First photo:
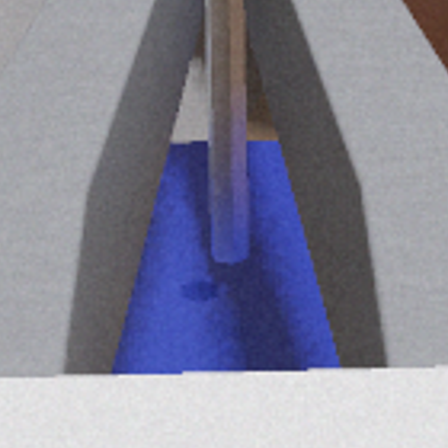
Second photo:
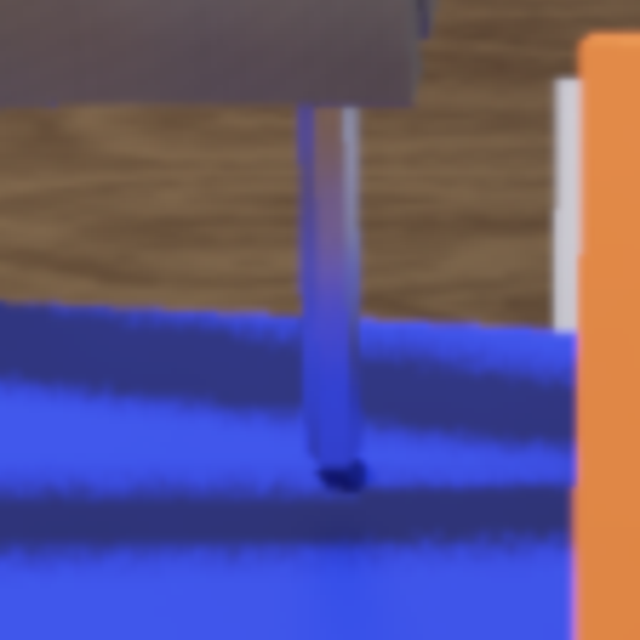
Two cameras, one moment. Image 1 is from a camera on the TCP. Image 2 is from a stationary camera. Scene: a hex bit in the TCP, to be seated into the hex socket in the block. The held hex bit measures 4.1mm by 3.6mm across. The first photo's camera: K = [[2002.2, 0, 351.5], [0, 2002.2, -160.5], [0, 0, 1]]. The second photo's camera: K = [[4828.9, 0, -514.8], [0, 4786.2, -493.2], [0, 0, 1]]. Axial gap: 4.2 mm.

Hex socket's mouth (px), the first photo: (199, 290)
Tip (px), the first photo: (229, 256)
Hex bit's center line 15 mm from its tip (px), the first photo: (227, 127)
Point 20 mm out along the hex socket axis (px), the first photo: (197, 123)
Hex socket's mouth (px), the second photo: (345, 475)
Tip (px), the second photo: (333, 454)
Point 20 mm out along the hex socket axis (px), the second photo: (328, 249)
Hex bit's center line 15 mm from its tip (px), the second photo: (330, 283)
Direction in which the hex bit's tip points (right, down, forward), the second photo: [0.09, 0.91, 0.41]
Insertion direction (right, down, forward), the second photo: [0.13, 0.91, 0.40]
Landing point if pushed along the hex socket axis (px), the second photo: (337, 501)
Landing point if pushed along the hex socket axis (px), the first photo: (230, 291)

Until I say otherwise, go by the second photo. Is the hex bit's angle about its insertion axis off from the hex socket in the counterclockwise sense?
Yes.

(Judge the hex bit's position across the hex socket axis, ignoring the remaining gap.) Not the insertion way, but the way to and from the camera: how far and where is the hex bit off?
3.2 mm too close to the camera

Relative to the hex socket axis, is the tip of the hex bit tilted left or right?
Left

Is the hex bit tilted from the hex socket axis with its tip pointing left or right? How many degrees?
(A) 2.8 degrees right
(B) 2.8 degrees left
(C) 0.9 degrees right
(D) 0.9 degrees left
B

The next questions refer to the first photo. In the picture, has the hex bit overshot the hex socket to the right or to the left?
It has overshot to the right.

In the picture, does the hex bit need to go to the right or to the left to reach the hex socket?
It needs to go to the left.

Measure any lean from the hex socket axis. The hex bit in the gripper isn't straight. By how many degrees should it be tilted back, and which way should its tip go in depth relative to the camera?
2.7°, tip away from the camera

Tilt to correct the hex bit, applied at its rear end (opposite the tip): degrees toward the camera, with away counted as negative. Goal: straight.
2.7°
